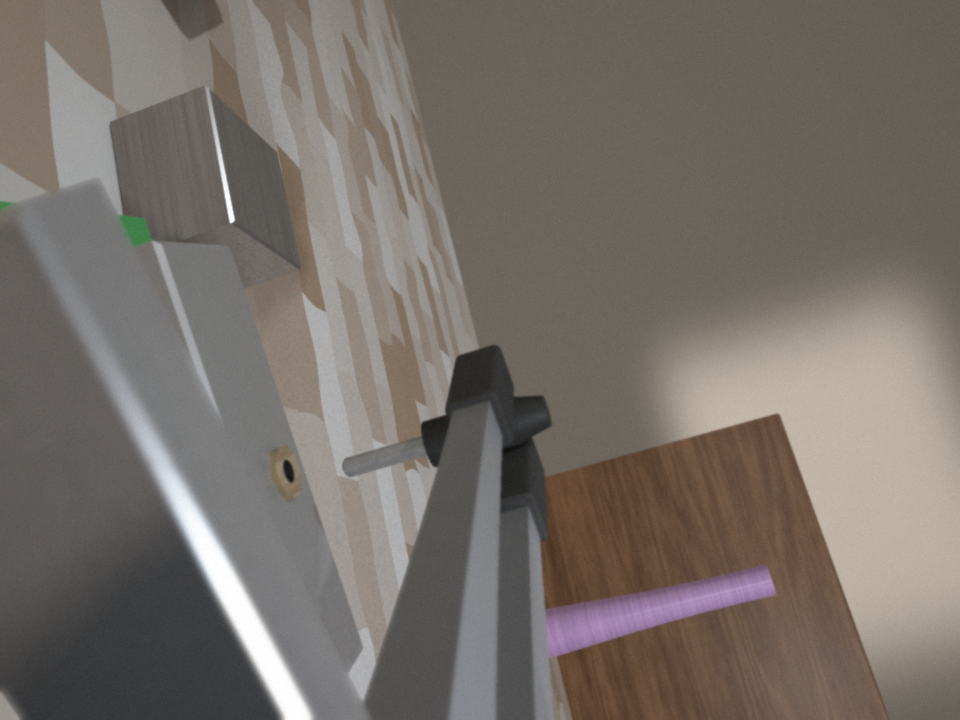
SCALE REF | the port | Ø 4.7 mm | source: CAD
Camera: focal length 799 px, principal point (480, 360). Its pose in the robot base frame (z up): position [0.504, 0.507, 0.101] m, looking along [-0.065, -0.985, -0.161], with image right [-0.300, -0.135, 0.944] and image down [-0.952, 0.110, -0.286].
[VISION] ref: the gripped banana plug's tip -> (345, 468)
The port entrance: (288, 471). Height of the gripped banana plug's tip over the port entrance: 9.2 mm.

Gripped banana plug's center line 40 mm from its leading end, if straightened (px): (537, 413)
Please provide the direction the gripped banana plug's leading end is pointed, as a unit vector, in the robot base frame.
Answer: [0.00, 0.00, -1.00]
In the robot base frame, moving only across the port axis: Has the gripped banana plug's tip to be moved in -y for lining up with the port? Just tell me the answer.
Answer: No
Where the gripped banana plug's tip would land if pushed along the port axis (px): (303, 480)
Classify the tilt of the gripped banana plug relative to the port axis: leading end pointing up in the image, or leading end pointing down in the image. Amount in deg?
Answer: Up, 0.1°
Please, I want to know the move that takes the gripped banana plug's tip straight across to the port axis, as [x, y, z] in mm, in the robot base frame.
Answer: [3.3, 5.0, 0.0]
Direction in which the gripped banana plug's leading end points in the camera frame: [-0.95, 0.28, 0.16]
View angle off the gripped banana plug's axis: 69.5°
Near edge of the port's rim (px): (283, 472)
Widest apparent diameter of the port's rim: 24 px
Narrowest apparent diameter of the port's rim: 10 px
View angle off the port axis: 65.7°
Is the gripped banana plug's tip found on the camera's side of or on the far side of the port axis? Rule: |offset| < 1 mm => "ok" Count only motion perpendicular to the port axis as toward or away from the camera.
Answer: Far side
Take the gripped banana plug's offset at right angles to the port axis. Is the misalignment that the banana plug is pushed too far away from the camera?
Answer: Yes
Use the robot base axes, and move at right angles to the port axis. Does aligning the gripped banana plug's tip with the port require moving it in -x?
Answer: No
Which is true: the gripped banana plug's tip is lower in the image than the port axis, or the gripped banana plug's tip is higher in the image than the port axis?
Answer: Lower
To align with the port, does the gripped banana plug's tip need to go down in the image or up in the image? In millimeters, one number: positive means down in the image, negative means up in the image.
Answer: -3
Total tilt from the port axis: 0.1°
